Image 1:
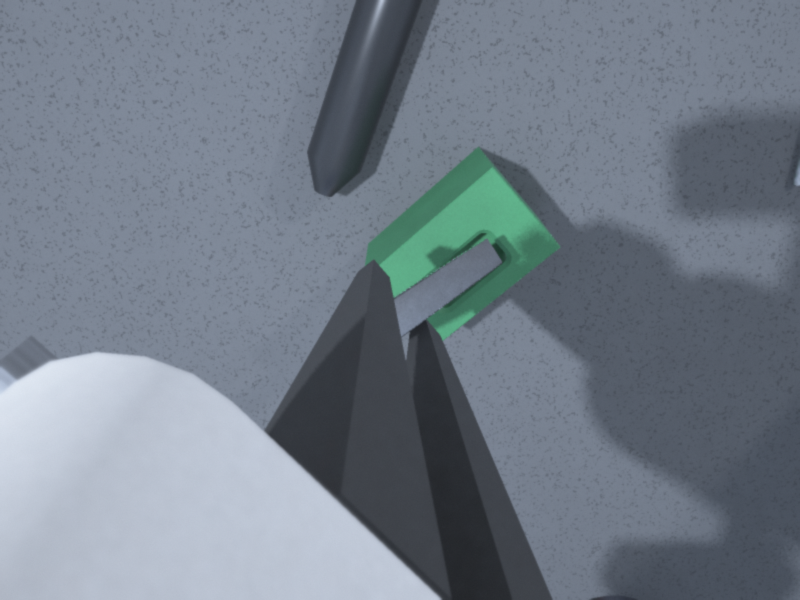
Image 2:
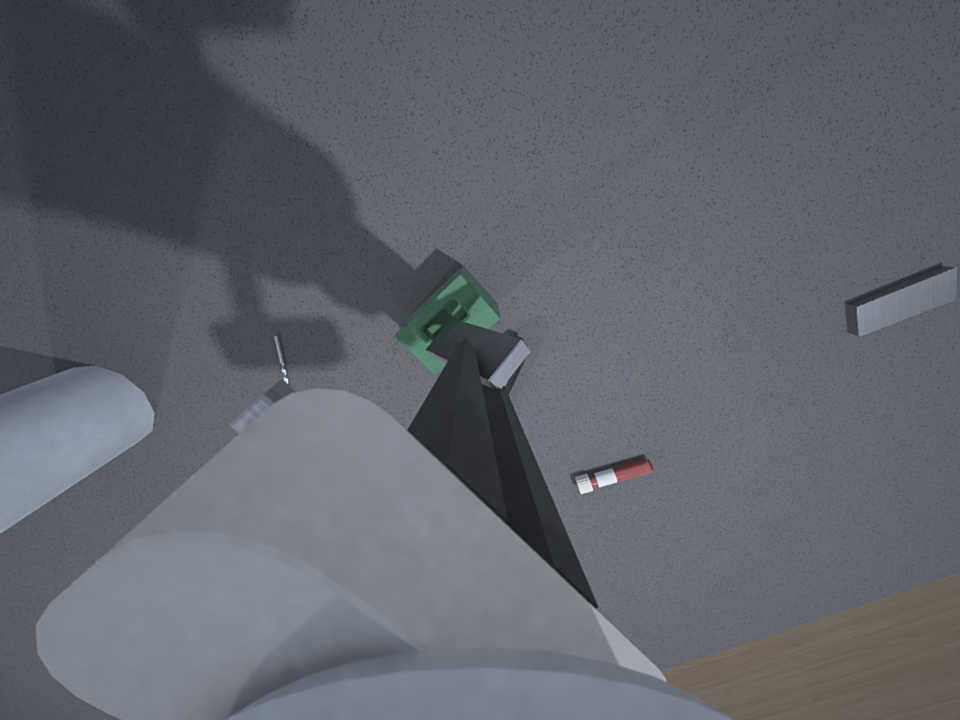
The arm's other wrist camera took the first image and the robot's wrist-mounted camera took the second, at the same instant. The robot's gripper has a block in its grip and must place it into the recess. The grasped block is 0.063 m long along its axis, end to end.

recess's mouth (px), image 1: (464, 272)
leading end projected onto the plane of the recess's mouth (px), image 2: (445, 332)
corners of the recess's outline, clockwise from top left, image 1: (419, 285), (485, 230), (510, 259), (444, 312)
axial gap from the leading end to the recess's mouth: 11.7 mm

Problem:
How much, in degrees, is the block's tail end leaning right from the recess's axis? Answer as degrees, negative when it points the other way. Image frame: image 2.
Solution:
31

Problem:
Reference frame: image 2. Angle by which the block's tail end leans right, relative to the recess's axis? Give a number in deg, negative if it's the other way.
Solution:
31

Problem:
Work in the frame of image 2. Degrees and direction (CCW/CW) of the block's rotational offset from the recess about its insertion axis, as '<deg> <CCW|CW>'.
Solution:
3 CW
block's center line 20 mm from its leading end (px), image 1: (434, 289)
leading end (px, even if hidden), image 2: (443, 338)

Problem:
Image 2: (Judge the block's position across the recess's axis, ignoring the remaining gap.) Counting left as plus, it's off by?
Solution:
-2.3 mm
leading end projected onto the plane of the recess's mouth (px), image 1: (464, 255)
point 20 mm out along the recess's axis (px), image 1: (470, 294)
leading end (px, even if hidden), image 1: (467, 266)
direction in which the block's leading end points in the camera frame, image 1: [0.57, -0.38, 0.73]

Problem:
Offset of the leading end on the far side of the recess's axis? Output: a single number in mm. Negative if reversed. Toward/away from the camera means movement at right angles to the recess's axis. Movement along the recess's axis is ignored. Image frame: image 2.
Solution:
5.8

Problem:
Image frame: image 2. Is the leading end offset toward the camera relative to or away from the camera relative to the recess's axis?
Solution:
away

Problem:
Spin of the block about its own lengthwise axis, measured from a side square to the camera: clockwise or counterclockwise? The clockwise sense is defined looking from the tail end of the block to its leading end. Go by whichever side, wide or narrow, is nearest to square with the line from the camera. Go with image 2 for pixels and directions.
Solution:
clockwise
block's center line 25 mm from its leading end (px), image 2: (466, 347)

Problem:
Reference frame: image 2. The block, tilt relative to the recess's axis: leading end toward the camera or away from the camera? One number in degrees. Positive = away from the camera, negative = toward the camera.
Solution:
17
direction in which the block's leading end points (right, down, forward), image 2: [-0.57, -0.25, 0.78]
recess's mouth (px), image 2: (444, 322)

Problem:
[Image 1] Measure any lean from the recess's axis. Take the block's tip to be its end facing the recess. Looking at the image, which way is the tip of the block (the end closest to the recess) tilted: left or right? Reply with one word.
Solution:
right

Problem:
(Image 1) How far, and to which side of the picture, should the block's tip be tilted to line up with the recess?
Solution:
34° to the left
